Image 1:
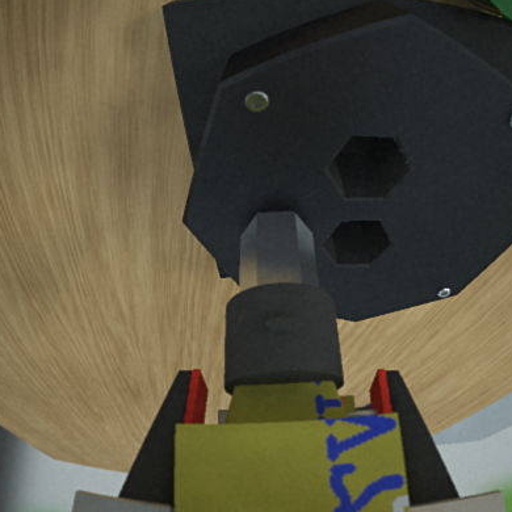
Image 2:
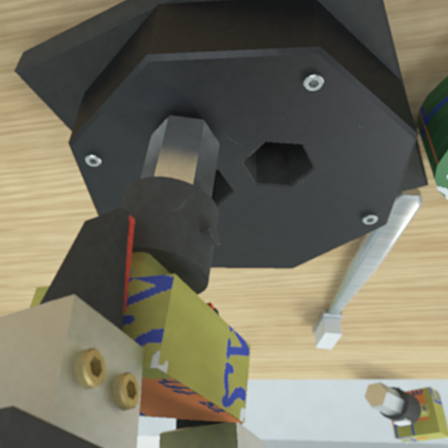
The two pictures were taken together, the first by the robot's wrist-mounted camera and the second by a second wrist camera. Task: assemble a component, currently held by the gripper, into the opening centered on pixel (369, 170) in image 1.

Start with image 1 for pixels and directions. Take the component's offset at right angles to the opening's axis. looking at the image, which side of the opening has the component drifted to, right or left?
left
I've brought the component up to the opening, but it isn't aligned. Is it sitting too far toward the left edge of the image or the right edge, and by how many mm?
The left edge, 24.1 mm
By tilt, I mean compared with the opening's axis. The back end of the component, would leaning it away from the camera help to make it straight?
No
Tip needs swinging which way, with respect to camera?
Away from the camera.
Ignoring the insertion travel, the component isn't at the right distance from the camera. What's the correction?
Bring it closer to the camera.
